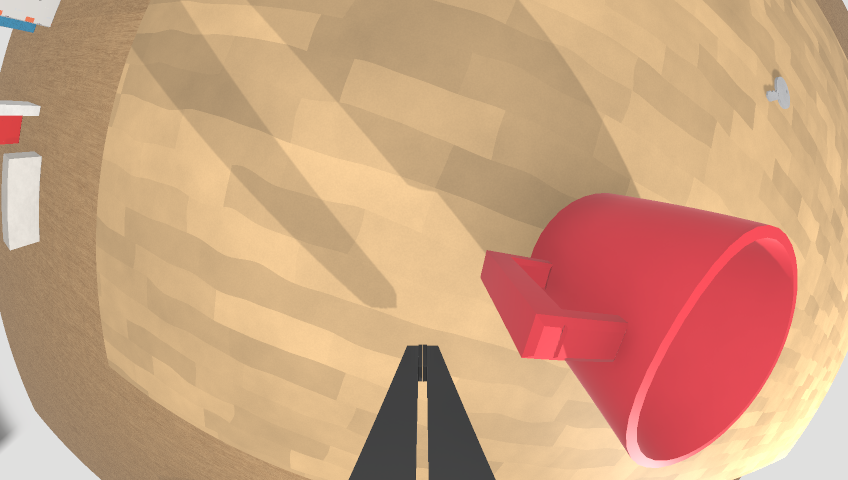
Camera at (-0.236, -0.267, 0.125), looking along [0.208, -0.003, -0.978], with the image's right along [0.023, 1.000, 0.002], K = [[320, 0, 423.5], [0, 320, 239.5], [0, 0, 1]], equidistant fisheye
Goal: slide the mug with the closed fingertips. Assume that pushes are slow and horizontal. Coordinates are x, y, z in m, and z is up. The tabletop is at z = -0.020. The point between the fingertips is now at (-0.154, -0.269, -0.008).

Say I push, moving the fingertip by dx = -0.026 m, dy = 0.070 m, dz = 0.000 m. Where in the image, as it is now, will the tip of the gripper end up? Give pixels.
(567, 294)

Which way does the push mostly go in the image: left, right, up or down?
right

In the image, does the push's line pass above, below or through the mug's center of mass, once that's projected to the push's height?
Through it

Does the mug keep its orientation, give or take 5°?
Yes.
